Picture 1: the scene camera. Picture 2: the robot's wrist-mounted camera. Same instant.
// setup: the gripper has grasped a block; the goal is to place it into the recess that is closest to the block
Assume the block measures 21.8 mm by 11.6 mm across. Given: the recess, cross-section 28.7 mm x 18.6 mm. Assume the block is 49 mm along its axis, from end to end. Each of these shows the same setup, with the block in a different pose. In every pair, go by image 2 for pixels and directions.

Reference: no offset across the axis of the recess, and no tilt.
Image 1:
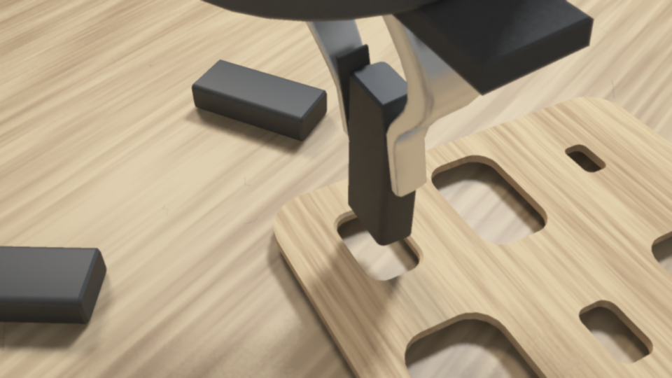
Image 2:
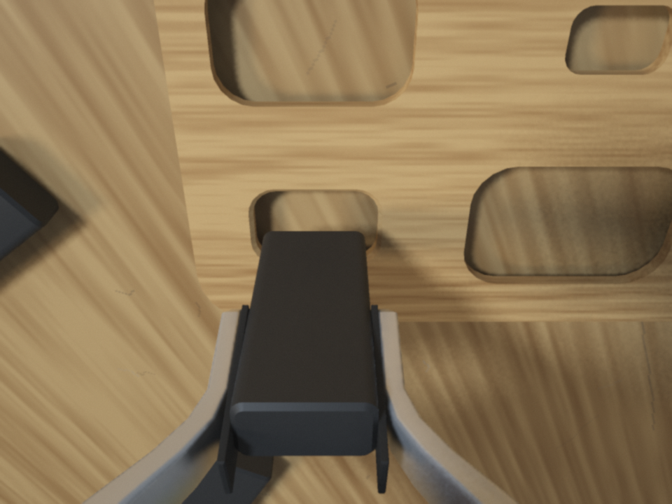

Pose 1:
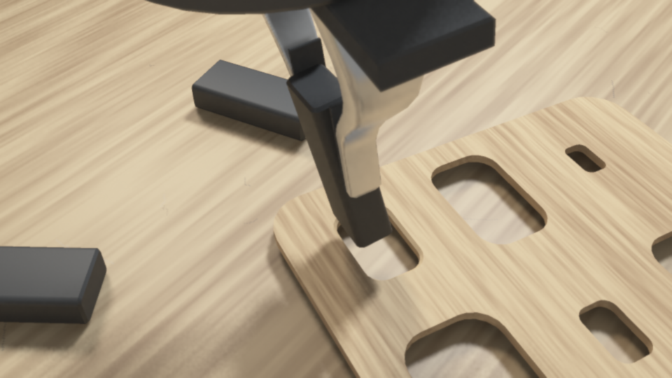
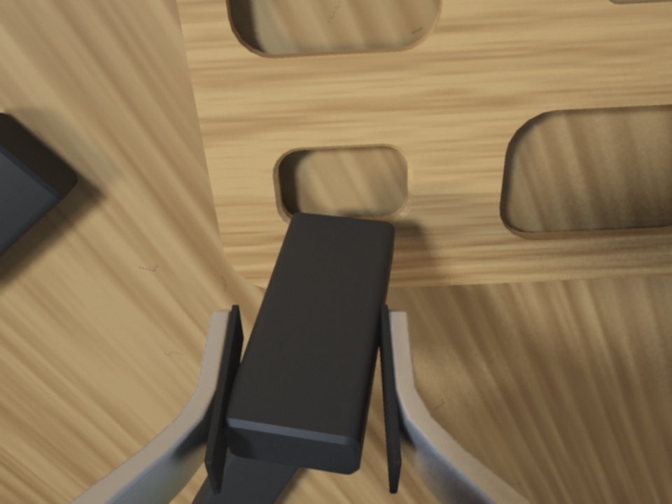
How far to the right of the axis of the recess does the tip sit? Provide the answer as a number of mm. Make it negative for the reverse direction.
-0.2

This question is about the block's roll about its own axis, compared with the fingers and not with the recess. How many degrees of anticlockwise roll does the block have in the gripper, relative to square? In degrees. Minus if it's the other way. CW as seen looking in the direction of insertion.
1
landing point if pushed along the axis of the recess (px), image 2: (342, 210)
